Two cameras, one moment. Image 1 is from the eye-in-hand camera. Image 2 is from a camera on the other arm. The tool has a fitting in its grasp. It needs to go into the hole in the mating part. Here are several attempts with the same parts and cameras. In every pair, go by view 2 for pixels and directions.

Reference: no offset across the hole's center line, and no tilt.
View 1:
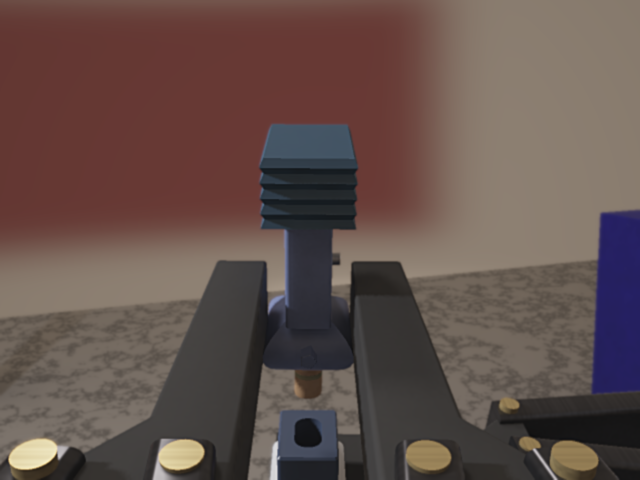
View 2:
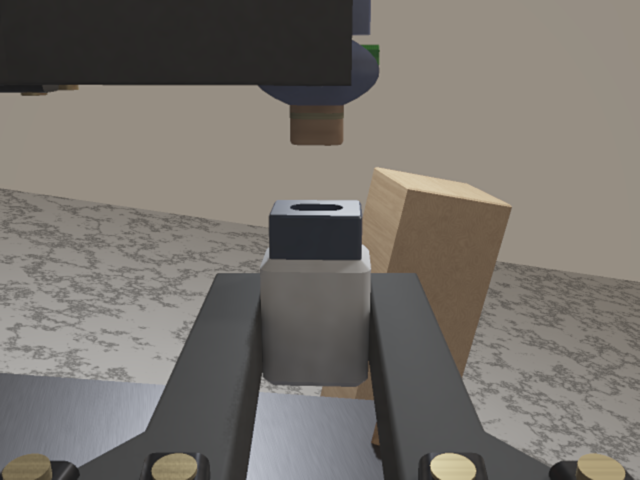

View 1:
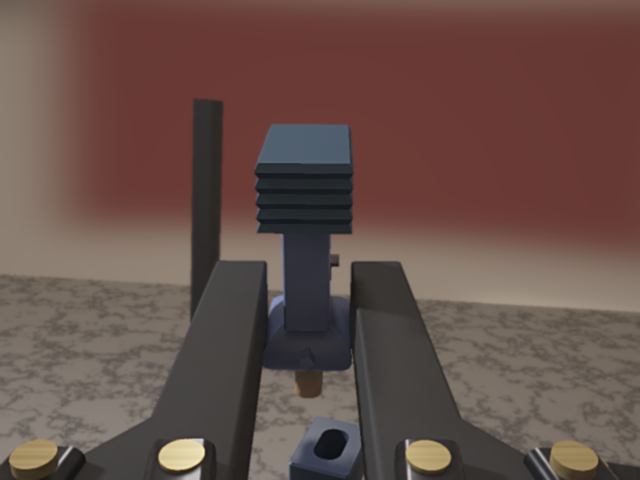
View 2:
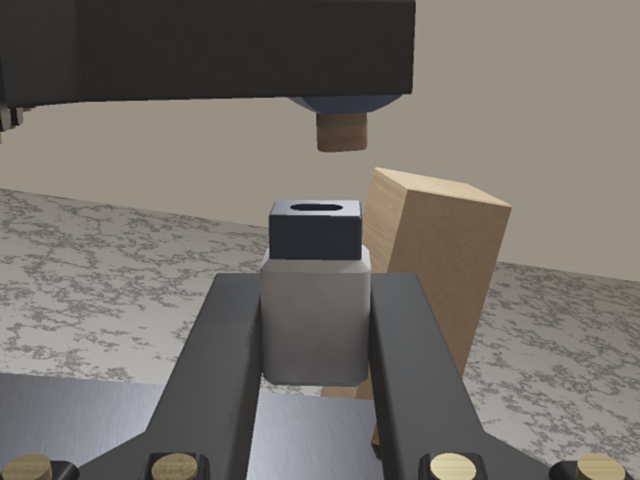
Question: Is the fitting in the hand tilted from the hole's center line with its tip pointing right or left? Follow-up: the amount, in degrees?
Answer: 2° right
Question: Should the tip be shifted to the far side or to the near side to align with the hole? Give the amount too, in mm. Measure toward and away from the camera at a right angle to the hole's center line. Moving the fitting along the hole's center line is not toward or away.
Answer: 6 mm to the near side
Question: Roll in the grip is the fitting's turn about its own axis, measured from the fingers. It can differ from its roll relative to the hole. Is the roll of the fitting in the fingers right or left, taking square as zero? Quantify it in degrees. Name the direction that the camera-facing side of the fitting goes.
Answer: 2° left
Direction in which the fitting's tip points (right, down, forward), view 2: [0.03, 0.96, 0.27]
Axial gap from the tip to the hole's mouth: 9 mm

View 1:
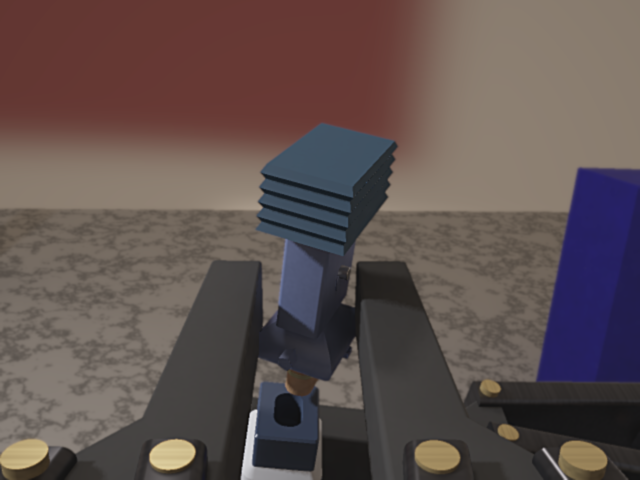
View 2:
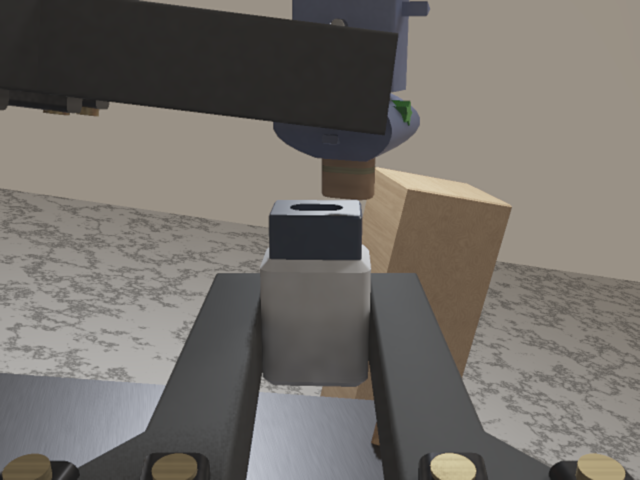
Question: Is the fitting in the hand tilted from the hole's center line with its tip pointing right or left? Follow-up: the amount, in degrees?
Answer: 0°
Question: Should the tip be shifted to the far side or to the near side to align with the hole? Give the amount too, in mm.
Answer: 2 mm to the far side
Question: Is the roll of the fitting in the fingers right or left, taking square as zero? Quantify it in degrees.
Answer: 22° left
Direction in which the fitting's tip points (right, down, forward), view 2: [0.00, 0.96, 0.28]
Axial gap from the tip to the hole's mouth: 2 mm

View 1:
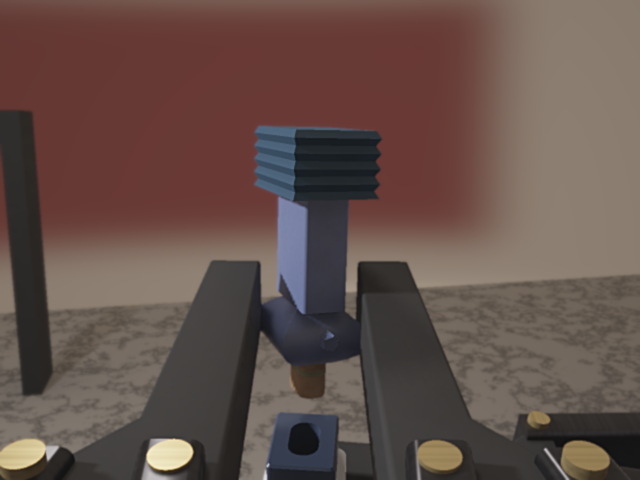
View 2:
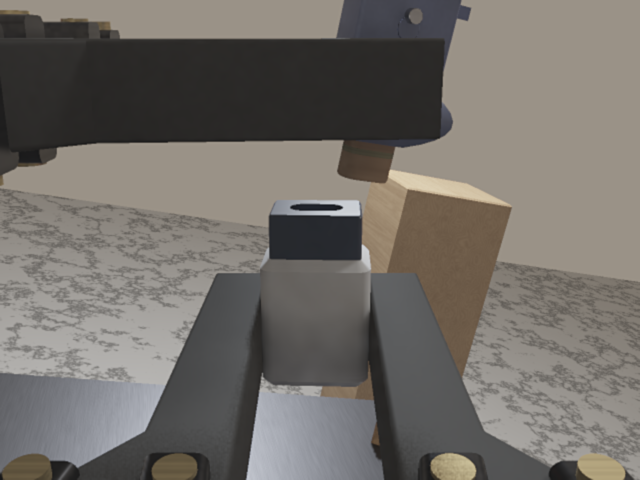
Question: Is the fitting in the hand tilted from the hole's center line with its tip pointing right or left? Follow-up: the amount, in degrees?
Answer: 12° left
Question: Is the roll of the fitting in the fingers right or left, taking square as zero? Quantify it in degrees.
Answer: 19° right
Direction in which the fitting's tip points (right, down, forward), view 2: [-0.20, 0.94, 0.28]
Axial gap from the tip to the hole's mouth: 5 mm
